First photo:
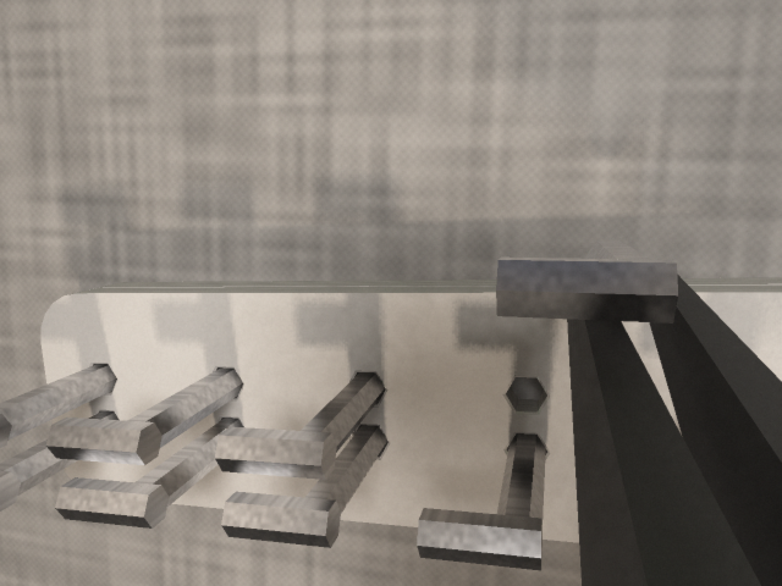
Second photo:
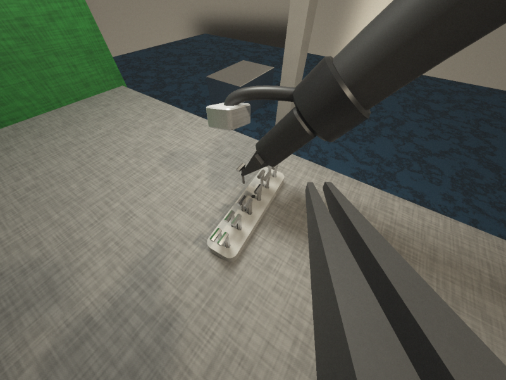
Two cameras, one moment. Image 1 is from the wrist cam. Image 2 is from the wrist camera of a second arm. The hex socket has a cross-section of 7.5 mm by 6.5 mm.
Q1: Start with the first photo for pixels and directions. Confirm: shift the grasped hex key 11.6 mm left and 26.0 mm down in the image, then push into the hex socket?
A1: Not yet. Swing the grasped hex key's back end 2 deg down in the image, pivoting on its tip. Then make that move, and slide it straight in.
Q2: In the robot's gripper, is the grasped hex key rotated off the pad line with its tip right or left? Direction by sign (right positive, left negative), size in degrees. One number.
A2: +15
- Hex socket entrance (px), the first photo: [526, 395]
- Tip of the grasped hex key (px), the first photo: [606, 258]
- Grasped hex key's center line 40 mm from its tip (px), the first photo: [638, 292]
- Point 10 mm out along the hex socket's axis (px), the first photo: [523, 415]
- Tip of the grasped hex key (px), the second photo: [243, 182]
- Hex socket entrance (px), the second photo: [253, 196]
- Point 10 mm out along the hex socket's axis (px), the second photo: [253, 192]
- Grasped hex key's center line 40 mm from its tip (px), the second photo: [242, 164]
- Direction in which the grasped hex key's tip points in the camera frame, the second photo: [0.02, 0.65, 0.76]
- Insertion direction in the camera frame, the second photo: [-0.02, 0.64, 0.77]
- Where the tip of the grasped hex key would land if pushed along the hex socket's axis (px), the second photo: [244, 185]
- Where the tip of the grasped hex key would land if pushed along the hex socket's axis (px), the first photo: [603, 253]
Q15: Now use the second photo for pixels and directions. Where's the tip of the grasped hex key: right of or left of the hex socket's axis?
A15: Left
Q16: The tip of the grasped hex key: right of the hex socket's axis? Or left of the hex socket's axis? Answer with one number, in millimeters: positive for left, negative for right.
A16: +15.5
